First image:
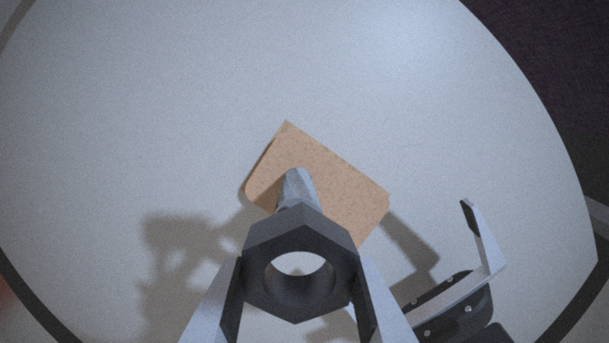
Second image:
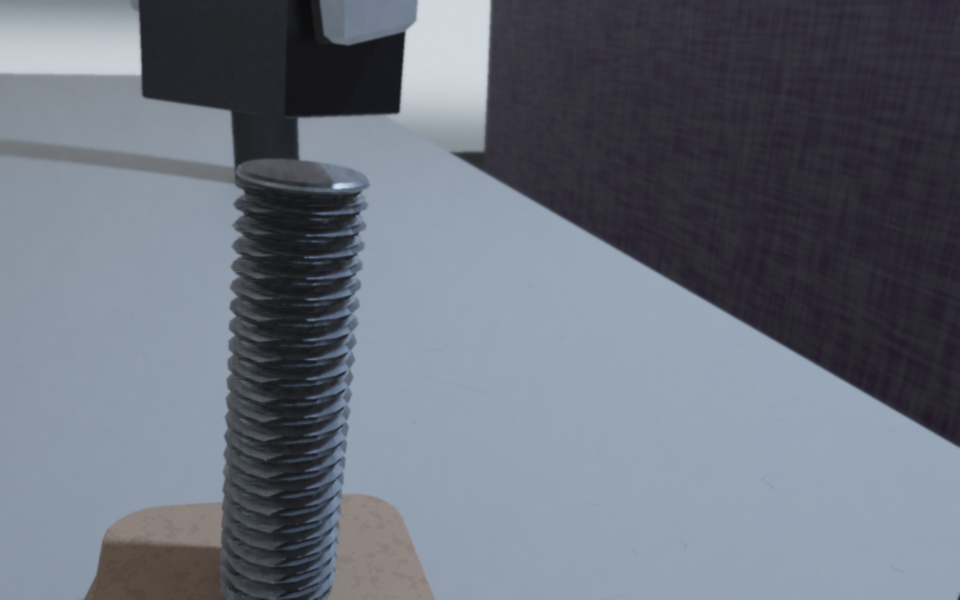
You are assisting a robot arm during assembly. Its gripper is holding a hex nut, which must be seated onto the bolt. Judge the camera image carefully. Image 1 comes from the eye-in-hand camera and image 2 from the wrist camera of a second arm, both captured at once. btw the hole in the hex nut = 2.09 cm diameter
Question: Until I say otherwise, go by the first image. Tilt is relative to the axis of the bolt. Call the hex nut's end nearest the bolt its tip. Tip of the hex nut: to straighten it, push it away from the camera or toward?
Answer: Away

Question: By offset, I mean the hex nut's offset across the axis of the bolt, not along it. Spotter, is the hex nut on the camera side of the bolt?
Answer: No
